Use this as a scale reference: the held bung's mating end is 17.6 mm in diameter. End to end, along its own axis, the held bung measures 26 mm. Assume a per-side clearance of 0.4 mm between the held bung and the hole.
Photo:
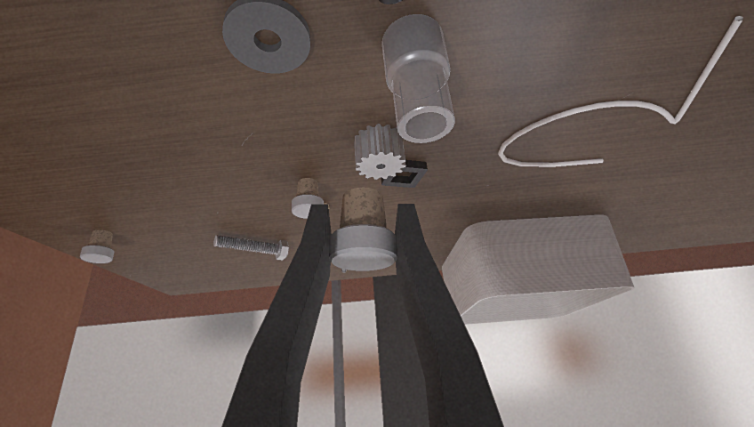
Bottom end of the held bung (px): (363, 197)
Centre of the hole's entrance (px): (426, 126)
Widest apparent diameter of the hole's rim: 42 px
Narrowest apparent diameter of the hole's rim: 26 px
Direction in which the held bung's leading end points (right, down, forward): [-0.02, -0.90, 0.43]
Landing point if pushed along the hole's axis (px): (358, 126)
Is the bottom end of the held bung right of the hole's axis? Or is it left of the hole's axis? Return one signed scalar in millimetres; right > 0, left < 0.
-29.2
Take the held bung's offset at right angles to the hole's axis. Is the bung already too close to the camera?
Yes
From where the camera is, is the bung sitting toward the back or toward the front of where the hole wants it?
front
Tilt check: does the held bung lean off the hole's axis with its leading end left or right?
Right
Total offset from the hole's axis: 29.8 mm
